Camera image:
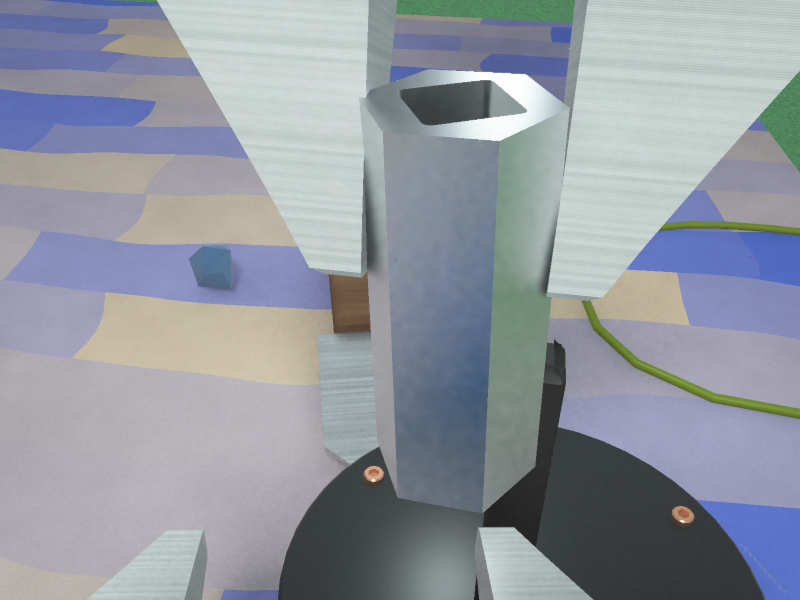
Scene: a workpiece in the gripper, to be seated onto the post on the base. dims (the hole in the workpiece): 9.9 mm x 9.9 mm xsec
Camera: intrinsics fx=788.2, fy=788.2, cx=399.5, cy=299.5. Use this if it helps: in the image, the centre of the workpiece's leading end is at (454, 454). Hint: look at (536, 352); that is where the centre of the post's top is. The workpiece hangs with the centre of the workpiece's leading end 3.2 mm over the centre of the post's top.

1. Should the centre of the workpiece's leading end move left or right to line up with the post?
Right

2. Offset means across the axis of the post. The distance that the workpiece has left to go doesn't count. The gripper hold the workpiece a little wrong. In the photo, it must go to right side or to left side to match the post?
Right side

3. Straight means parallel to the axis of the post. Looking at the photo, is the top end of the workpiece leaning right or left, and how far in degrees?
Left, 2.9°

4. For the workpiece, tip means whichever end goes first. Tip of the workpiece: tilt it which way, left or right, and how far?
2.9° to the left

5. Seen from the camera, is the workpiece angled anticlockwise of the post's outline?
Yes

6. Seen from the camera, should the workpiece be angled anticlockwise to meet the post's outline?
No

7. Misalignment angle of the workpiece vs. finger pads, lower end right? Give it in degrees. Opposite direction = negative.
2.9

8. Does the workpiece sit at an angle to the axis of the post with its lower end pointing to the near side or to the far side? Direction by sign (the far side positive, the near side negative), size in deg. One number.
-0.2

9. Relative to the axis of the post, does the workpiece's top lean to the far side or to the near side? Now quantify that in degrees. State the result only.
0.2° to the far side

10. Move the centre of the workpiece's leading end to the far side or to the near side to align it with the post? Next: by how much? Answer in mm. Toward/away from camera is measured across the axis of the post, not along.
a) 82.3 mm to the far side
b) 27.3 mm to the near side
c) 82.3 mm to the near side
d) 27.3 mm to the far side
d

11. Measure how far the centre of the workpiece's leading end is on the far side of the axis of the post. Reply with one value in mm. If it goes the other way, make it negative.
-27.3
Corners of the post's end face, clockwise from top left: (511, 334), (561, 339), (562, 371), (509, 365)
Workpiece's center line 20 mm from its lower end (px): (456, 324)
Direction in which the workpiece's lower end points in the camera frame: [0.03, 0.83, 0.56]
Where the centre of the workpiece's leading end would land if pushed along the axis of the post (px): (452, 472)
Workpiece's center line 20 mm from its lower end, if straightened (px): (465, 326)
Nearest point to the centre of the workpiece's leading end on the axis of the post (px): (538, 335)
